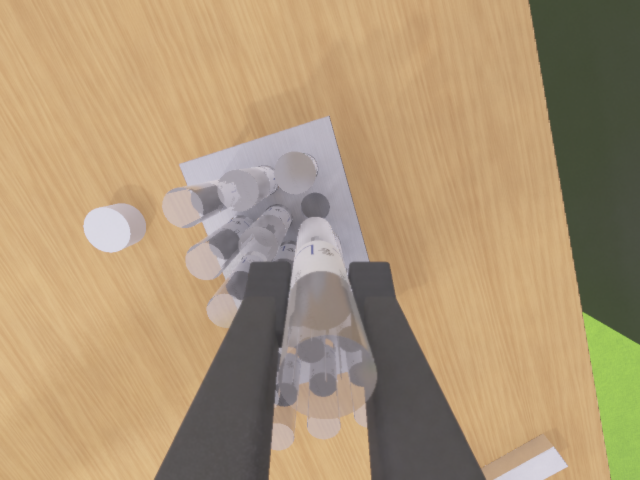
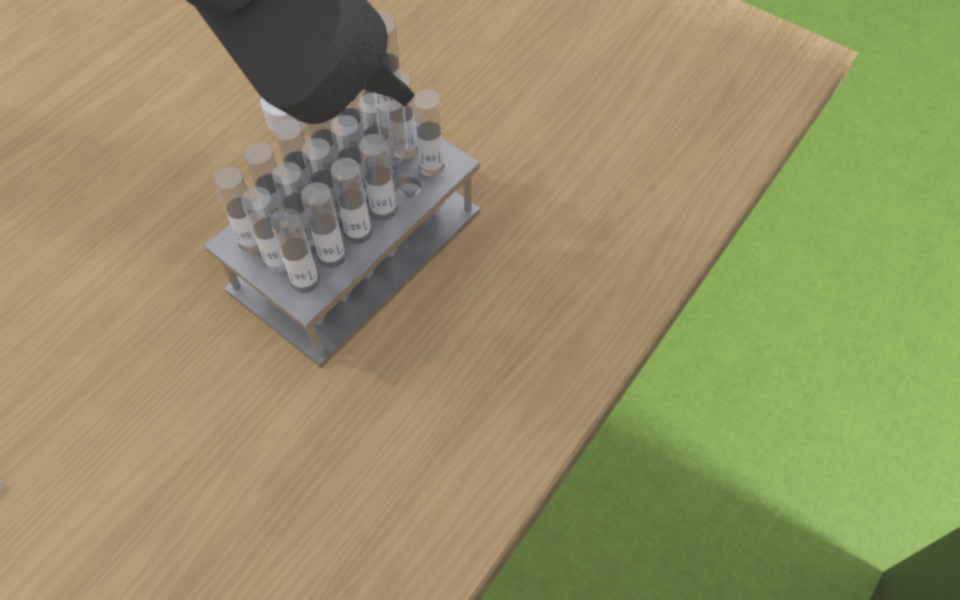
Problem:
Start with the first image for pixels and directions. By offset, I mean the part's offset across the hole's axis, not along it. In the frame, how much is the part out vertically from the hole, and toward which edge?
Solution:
5.2 mm, toward the bottom edge
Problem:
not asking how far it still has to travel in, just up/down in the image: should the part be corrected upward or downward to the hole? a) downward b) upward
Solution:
b
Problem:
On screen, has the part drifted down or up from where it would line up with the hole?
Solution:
Down
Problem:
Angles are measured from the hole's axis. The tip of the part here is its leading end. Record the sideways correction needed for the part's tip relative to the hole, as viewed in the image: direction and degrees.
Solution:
Right, 2°
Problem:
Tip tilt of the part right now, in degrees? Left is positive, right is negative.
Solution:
+2°
